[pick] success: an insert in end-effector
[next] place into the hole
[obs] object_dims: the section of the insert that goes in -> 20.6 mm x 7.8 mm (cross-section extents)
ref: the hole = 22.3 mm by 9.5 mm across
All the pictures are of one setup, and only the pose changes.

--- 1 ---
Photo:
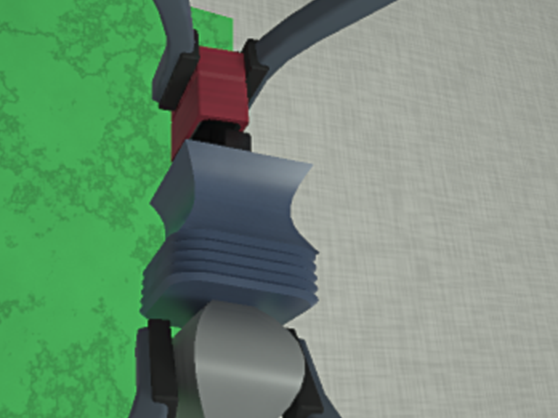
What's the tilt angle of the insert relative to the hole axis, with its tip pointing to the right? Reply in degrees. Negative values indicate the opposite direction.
3.8
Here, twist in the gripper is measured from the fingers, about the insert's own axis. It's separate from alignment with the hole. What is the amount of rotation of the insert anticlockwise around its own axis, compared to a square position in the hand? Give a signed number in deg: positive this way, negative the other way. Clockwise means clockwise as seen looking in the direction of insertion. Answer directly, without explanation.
-7.6
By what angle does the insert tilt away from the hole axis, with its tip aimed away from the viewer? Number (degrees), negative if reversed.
1.2
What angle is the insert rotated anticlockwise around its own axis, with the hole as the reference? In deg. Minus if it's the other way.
0.6
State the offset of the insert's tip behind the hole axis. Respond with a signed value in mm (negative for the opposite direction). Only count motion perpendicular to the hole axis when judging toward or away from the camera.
2
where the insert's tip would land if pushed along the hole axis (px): (225, 147)

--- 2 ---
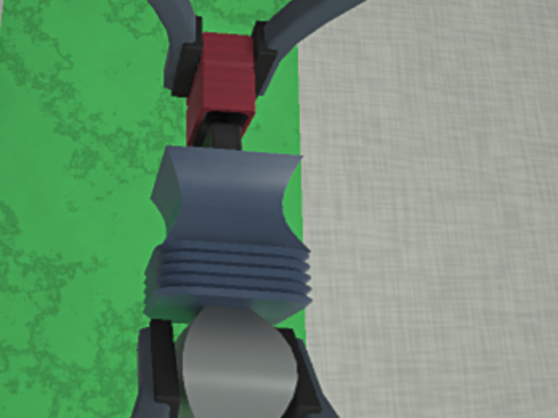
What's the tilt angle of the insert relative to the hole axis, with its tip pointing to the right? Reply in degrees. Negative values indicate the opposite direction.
0.0
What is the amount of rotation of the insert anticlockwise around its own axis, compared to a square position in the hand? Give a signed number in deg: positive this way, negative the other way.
0.0
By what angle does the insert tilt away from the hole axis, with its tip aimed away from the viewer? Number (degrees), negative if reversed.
0.0
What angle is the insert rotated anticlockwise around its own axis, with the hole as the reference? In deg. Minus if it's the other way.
0.0
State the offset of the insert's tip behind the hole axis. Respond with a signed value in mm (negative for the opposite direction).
0
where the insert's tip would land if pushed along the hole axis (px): (218, 132)

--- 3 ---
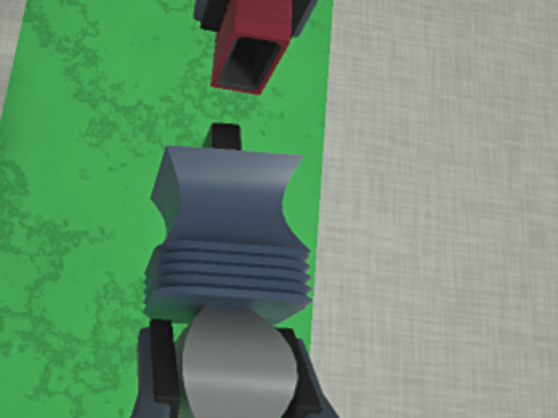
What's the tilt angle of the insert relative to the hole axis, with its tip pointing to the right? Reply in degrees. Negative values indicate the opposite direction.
-5.7
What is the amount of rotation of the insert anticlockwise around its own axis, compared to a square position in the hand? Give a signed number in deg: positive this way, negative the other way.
0.0
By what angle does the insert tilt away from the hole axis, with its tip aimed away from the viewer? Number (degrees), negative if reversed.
-1.2
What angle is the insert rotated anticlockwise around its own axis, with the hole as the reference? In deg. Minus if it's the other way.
0.9
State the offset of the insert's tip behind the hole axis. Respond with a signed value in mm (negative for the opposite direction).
16
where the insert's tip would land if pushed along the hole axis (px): (223, 96)

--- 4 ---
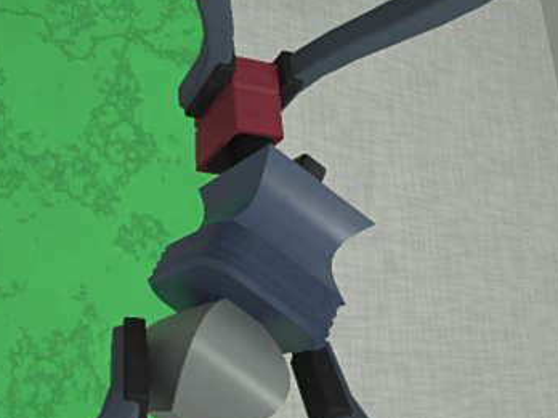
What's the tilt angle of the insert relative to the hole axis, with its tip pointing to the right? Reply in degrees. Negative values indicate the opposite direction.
25.1
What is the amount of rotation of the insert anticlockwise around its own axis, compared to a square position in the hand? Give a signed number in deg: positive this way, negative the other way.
-19.6
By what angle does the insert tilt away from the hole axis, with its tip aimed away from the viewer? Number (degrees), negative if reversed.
12.2
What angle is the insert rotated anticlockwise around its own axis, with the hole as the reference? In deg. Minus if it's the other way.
-5.8
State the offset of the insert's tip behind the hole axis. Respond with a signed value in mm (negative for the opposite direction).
7
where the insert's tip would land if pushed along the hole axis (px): (293, 163)

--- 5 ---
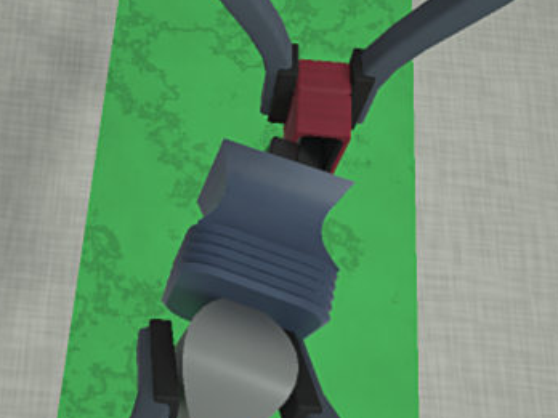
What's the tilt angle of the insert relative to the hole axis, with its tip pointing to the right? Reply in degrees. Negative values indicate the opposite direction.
9.1
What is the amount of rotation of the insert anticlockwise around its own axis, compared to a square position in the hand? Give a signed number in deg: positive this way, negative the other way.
-0.8
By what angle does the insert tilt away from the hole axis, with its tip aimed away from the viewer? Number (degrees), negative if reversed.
6.2
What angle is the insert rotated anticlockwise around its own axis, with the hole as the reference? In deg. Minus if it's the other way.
-8.1
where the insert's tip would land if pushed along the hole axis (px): (276, 153)

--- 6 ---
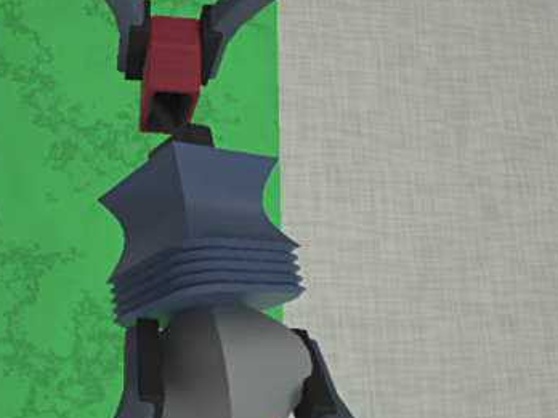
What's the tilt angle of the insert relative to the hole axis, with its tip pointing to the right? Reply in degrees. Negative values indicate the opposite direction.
-9.5
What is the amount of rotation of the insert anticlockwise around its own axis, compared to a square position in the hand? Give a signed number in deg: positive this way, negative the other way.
-26.2
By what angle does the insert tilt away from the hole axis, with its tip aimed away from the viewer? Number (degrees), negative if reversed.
0.4
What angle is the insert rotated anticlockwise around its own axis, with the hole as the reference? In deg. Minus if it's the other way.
-26.4
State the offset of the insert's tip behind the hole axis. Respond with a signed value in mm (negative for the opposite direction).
0
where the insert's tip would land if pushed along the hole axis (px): (178, 113)

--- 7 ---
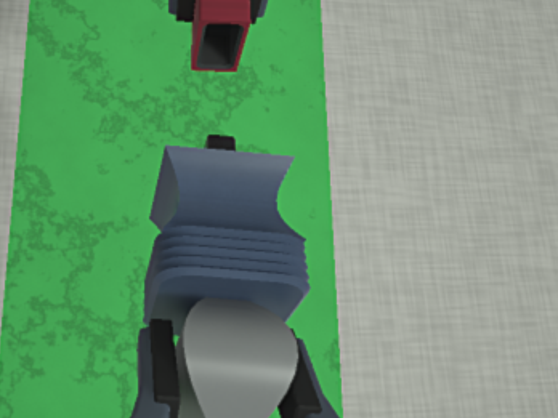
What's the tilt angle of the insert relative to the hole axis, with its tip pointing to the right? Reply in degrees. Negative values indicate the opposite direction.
-1.5
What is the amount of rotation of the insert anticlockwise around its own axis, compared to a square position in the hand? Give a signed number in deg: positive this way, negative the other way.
-0.1
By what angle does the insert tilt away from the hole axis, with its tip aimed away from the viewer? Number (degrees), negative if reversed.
11.3
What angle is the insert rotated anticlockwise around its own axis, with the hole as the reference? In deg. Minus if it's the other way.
-4.1
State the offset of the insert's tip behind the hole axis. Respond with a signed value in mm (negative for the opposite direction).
9
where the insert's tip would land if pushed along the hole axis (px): (213, 63)

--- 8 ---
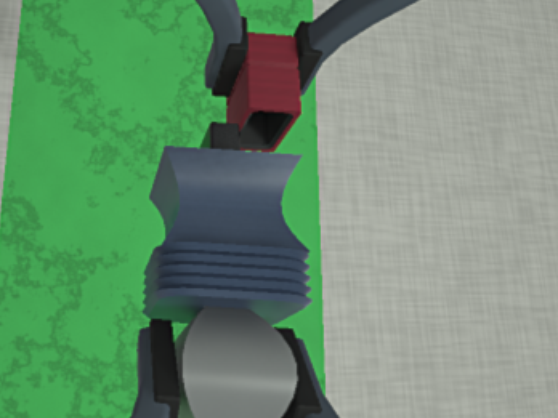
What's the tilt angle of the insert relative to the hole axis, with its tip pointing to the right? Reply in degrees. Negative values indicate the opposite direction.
-0.5
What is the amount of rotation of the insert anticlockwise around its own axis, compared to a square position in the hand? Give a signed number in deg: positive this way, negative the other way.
0.0
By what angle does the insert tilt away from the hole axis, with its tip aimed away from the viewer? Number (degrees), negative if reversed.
-0.1
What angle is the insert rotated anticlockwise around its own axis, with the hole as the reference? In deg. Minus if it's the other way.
0.0
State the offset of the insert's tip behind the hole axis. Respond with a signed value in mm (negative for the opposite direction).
-4
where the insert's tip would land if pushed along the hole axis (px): (217, 125)
